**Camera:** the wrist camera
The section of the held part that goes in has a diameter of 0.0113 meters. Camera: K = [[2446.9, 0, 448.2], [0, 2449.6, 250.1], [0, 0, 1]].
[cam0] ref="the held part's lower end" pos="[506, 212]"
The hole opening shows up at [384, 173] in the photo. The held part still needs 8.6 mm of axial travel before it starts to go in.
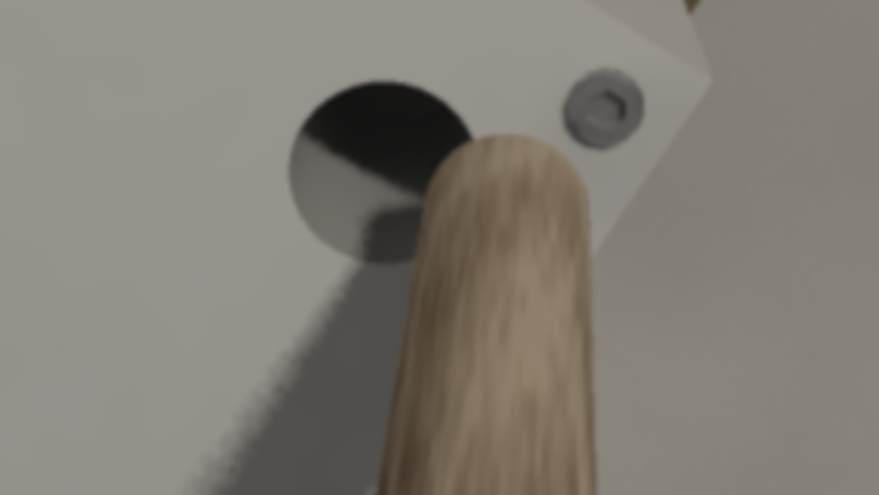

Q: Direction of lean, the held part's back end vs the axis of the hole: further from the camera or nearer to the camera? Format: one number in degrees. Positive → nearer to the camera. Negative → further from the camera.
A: -0.5

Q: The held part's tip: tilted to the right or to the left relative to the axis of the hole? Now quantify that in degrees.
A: 2.6° right

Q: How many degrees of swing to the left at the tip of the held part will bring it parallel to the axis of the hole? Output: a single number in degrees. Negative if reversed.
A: 2.6

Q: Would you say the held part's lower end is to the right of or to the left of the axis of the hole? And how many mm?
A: 8.6 mm right

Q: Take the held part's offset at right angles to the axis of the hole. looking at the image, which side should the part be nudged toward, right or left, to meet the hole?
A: left

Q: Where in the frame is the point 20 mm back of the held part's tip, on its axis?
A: [499, 321]

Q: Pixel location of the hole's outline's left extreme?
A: [288, 173]

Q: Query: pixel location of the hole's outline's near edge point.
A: [384, 80]

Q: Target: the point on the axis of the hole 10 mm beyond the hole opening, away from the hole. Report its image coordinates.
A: [381, 218]

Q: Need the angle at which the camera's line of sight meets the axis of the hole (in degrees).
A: 17.8

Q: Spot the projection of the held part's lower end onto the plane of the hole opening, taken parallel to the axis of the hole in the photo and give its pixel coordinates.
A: [504, 174]

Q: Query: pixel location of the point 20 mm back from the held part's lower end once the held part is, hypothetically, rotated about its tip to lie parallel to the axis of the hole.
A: [514, 318]
